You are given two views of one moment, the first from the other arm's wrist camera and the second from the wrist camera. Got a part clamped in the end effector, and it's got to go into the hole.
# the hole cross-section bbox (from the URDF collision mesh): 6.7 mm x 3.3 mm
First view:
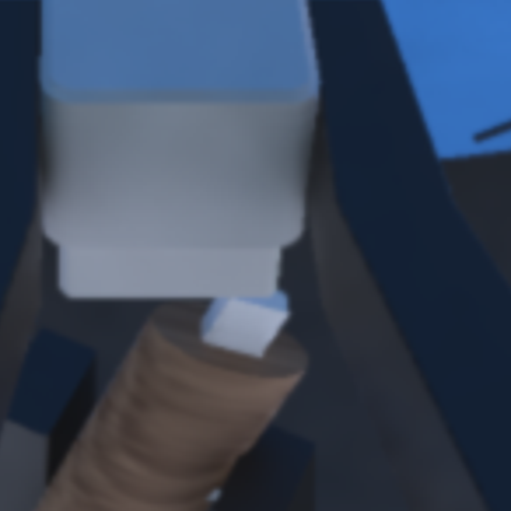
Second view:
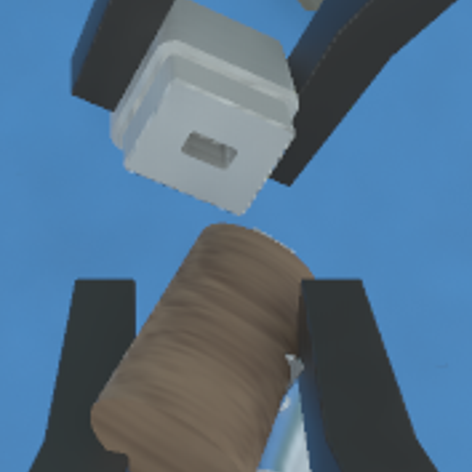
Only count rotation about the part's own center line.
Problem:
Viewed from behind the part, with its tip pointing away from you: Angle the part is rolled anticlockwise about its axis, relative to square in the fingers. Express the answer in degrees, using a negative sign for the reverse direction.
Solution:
-28

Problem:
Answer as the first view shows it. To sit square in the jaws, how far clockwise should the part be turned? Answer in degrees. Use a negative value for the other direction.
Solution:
28
